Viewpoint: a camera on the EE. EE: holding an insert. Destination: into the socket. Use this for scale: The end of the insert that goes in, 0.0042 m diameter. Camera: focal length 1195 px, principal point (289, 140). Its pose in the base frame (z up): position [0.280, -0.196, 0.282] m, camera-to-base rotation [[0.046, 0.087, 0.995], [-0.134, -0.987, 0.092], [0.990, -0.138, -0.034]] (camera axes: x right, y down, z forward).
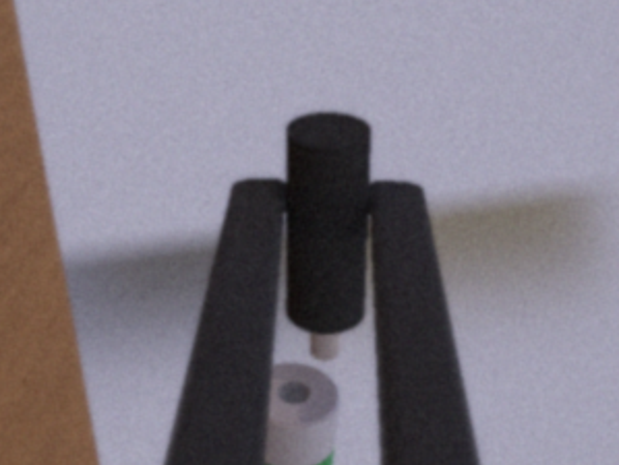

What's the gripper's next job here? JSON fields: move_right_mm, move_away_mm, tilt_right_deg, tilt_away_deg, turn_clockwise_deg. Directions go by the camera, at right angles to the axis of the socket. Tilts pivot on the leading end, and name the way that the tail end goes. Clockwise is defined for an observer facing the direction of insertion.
{"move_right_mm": -3.6, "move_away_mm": -6.8, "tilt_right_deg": 4, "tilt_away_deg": -5, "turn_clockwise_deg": 0}
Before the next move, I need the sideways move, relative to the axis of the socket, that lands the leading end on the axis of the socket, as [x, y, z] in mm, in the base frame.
[-5.7, -3.0, -4.3]
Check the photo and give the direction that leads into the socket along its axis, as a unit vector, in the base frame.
[0.57, -0.79, -0.20]
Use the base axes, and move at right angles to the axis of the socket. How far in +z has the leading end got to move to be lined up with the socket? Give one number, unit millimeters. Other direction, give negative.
-4
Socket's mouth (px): (293, 392)
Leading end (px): (324, 352)
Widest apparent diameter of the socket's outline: 34 px
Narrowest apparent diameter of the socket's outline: 23 px
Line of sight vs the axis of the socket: 48°
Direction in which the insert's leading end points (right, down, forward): [0.00, 0.90, 0.43]
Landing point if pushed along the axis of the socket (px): (323, 361)
